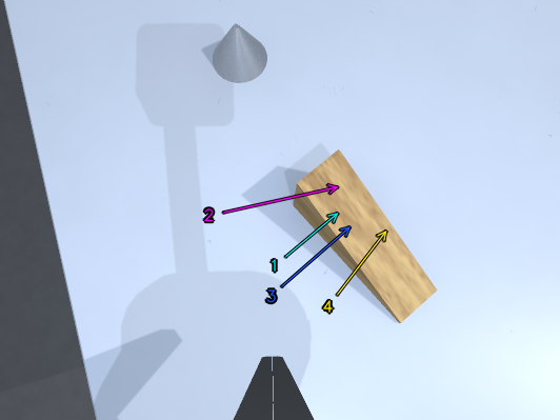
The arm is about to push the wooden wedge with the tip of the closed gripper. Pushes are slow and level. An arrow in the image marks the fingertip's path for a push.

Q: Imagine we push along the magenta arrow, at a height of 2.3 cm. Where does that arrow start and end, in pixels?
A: From (223, 212) to (337, 187)

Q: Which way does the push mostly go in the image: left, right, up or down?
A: right

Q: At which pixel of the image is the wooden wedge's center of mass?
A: (351, 225)

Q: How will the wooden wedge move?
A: It slides, and turns clockwise by about 25° (seen from above).
